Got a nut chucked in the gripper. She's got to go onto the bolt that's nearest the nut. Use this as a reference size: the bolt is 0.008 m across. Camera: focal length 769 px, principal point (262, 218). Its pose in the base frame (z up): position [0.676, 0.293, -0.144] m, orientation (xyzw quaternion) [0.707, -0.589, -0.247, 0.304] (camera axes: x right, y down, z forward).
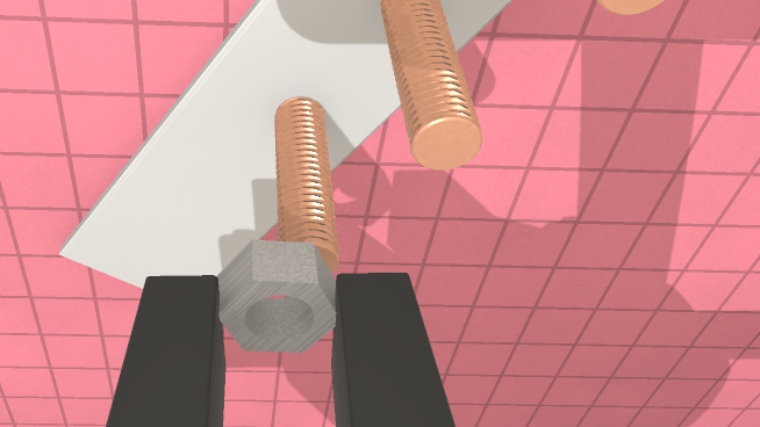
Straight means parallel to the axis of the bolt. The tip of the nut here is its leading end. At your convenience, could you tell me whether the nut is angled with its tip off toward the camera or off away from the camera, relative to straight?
Away
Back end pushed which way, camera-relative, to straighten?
Away from the camera.
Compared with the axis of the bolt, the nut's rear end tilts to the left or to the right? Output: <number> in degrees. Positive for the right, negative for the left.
1.2
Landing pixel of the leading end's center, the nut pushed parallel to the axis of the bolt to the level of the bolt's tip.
(276, 259)
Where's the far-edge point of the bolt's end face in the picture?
(309, 283)
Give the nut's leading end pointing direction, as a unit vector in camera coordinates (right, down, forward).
[-0.03, -0.68, 0.73]
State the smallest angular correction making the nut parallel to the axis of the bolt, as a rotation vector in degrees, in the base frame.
[0, -3, 0]
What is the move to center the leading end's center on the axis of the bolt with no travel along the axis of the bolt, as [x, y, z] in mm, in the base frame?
[-0.3, -4.3, 0.0]
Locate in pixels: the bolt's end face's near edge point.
(308, 244)
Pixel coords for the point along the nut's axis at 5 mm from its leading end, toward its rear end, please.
(278, 306)
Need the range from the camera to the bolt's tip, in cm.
9.9 cm
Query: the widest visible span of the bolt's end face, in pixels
60 px
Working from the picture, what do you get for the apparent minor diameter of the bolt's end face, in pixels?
39 px
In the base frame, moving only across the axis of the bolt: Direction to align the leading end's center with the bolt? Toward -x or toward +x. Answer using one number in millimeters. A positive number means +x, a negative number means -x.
-0.3
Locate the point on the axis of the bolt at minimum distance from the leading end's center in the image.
(310, 281)
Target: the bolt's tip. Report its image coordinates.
(309, 264)
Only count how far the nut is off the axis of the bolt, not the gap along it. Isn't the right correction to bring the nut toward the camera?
No
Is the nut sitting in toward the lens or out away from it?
in
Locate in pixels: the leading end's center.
(277, 276)
